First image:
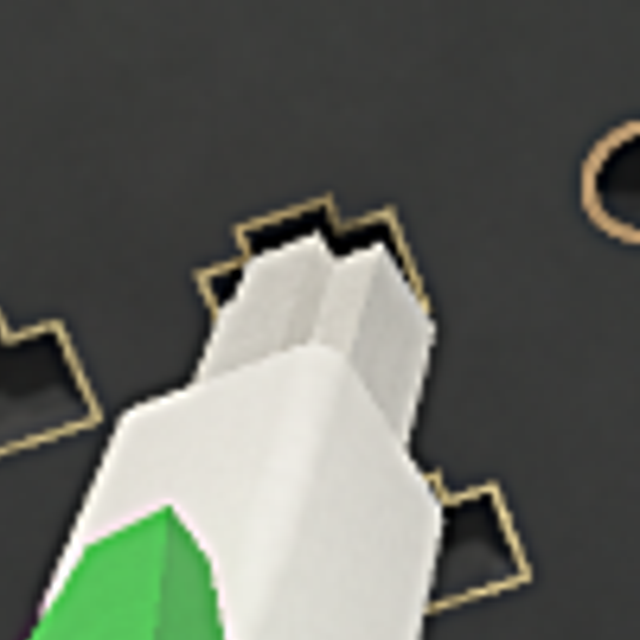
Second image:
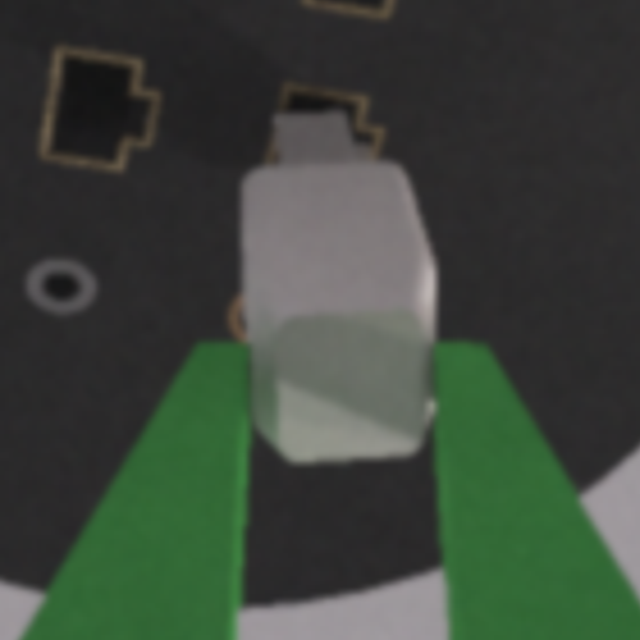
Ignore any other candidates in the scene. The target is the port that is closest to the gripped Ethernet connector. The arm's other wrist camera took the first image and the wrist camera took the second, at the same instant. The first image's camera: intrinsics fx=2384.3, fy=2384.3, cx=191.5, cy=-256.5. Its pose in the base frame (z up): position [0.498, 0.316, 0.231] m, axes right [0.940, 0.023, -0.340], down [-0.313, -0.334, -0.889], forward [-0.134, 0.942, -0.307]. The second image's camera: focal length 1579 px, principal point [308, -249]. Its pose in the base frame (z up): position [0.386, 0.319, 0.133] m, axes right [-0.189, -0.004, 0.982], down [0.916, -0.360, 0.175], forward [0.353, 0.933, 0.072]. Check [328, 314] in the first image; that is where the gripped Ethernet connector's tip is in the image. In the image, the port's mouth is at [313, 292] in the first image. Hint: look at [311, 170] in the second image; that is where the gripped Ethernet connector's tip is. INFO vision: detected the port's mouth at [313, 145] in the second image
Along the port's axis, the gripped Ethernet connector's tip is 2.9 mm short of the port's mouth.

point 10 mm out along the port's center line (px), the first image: [327, 382]
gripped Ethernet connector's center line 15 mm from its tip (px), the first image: [280, 467]
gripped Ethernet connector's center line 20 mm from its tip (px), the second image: [330, 273]
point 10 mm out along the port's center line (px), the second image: [312, 215]
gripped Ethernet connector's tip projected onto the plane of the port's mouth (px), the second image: [311, 151]
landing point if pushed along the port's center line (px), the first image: [324, 289]
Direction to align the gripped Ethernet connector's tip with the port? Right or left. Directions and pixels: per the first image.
left
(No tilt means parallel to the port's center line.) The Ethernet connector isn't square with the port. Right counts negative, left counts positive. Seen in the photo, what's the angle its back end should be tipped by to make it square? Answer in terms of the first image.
-15°
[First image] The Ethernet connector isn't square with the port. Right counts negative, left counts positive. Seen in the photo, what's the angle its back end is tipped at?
15°
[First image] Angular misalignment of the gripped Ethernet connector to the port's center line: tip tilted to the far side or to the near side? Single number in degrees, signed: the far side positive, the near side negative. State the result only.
-1
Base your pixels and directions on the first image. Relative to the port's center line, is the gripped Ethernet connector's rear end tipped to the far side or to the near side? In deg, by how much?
1 degree to the far side
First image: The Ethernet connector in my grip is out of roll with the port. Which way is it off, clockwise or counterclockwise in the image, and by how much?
Counterclockwise, by 12°.
